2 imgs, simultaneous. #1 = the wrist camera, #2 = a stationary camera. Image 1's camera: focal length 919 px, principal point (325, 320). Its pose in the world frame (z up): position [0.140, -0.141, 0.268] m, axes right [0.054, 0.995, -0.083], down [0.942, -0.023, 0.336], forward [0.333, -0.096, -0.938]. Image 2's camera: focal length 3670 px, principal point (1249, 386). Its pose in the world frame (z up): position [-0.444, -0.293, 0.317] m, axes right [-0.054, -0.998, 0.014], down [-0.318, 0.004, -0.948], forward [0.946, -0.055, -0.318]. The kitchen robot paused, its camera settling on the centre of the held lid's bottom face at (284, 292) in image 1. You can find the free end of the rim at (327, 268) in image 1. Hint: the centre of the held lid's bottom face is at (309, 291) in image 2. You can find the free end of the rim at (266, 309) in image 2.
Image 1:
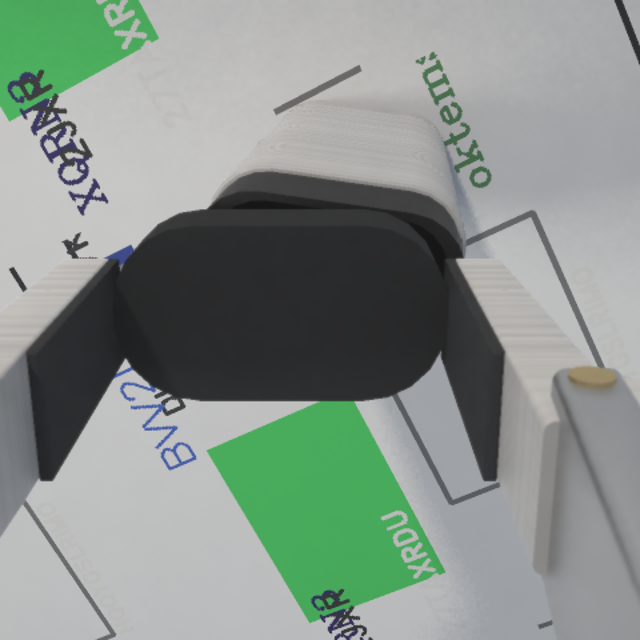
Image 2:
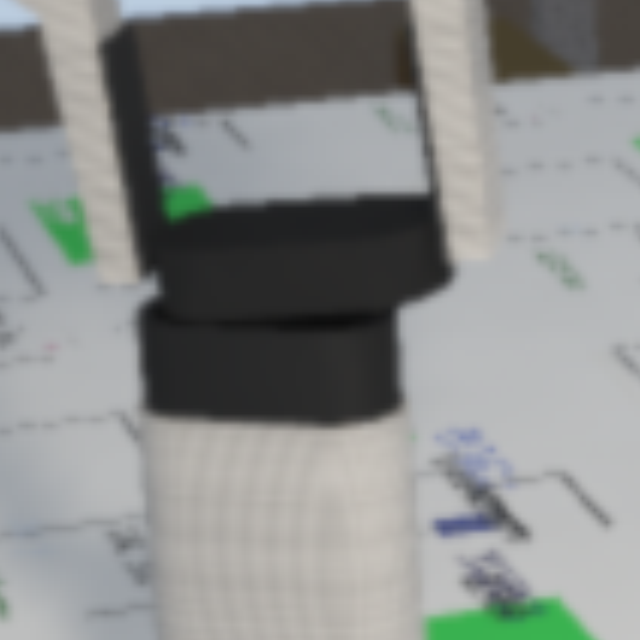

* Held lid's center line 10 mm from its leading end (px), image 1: (281, 310)
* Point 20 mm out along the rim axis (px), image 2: (258, 200)
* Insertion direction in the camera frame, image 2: [-0.01, 0.95, 0.32]
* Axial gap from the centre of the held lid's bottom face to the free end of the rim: 2 mm
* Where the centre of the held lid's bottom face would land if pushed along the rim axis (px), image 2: (310, 303)
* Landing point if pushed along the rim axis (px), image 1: (286, 287)
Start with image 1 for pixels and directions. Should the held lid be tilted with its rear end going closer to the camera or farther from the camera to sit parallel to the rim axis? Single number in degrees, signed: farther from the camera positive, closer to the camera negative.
3
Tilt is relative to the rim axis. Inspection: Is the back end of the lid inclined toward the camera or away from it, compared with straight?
The back end is inclined 3° toward the camera.
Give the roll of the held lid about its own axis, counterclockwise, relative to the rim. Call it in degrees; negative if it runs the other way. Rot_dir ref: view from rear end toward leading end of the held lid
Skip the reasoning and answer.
7
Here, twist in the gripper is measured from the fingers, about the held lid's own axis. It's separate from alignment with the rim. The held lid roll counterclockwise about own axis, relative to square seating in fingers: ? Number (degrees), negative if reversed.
0
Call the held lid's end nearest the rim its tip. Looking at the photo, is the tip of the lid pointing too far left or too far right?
It's pointing too far left.
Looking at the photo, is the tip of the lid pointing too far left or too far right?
It's pointing too far left.
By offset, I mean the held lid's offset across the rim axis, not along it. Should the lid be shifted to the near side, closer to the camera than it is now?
Yes
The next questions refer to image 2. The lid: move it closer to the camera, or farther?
Closer
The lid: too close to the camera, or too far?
Too far
